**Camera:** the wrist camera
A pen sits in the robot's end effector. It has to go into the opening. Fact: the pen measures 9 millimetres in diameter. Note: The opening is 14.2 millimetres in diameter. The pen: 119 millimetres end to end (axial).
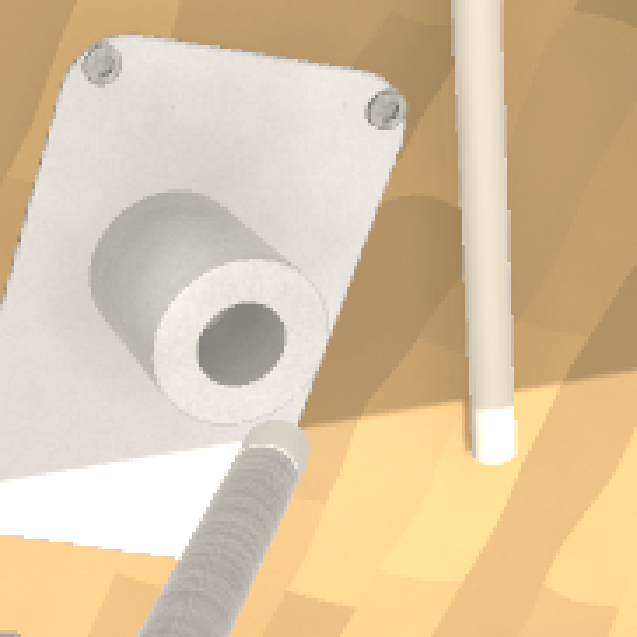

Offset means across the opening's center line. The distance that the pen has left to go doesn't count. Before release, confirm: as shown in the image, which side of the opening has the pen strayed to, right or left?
Left
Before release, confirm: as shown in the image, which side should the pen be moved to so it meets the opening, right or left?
Right
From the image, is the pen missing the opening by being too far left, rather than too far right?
Yes
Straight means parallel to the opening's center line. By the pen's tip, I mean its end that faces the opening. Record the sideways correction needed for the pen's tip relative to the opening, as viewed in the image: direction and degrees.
Left, 28°
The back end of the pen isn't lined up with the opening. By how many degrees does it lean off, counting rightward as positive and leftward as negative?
-28°
